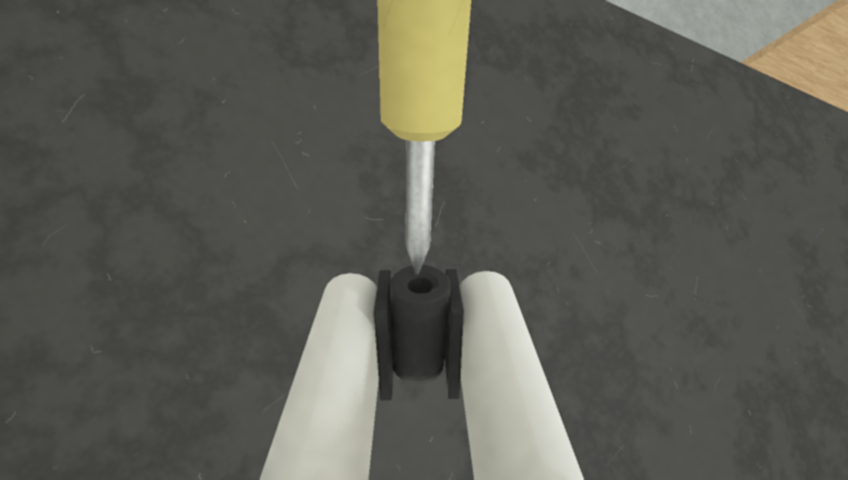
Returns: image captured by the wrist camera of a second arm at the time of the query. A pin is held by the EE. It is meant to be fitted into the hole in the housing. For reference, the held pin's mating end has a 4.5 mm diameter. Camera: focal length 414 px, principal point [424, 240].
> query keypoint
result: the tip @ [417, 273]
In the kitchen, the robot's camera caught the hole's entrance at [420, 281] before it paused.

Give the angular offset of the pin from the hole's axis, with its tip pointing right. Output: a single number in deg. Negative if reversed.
0.0
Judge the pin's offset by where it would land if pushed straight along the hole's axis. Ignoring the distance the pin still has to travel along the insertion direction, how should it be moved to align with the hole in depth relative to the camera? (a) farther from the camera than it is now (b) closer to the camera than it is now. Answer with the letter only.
b
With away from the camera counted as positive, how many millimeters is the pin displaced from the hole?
2.3 mm
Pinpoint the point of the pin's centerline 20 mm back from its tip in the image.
[419, 178]
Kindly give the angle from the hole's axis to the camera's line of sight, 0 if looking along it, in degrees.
50.5
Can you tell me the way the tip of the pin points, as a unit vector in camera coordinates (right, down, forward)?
[-0.03, 0.83, 0.56]
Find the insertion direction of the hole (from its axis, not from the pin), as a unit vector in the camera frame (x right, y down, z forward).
[-0.03, 0.83, 0.56]
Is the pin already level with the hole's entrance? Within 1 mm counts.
Yes
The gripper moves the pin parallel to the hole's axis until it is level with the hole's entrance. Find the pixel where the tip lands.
[417, 273]
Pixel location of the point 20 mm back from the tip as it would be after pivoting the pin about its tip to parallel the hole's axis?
[419, 178]
